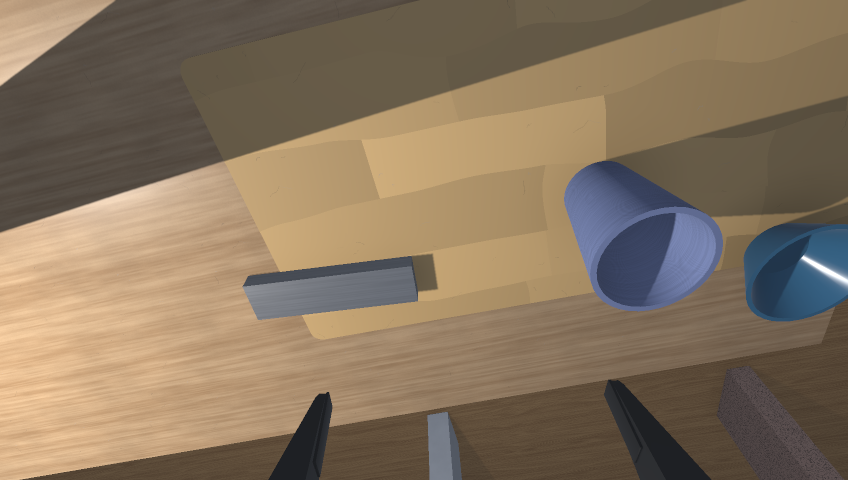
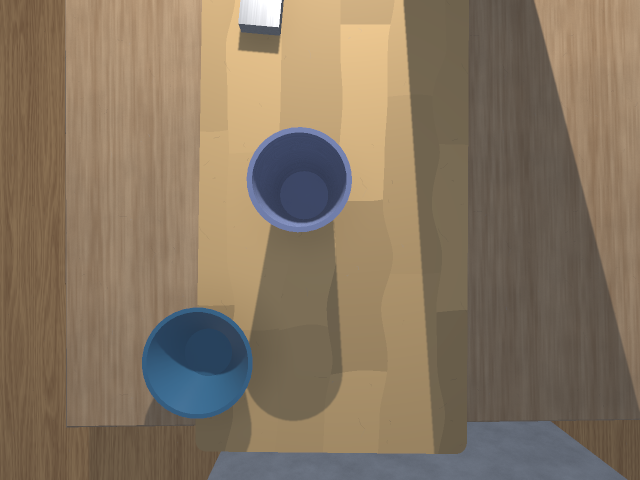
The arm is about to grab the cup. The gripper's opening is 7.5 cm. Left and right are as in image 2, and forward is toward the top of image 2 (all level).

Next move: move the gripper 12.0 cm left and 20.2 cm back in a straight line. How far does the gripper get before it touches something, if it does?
All the way
